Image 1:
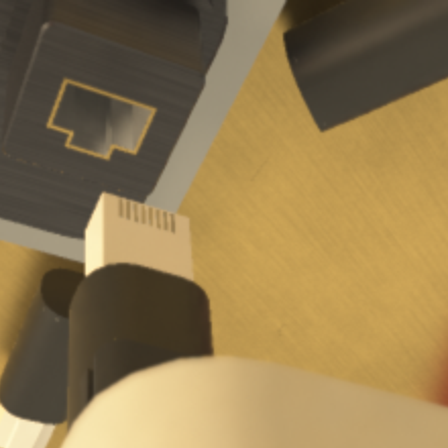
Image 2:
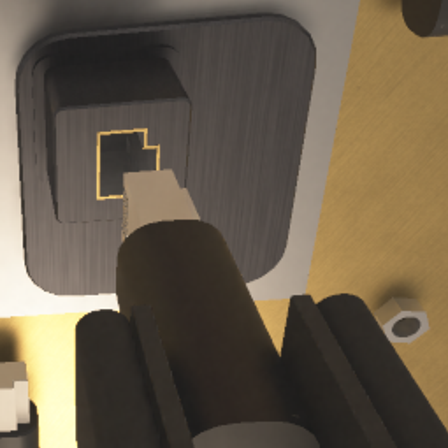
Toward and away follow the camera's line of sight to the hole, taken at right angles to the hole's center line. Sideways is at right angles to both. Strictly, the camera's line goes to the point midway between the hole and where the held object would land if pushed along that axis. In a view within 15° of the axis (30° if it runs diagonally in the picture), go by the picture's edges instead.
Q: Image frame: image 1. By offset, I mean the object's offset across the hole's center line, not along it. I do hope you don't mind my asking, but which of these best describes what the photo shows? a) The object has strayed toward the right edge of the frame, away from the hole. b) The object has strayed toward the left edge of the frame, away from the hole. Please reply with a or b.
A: a

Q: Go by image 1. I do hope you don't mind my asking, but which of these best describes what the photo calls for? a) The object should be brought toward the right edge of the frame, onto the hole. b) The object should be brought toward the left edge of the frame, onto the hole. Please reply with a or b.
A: b

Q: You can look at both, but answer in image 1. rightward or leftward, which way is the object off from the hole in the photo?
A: rightward

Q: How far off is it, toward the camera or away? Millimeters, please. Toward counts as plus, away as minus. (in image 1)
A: -1.8 mm
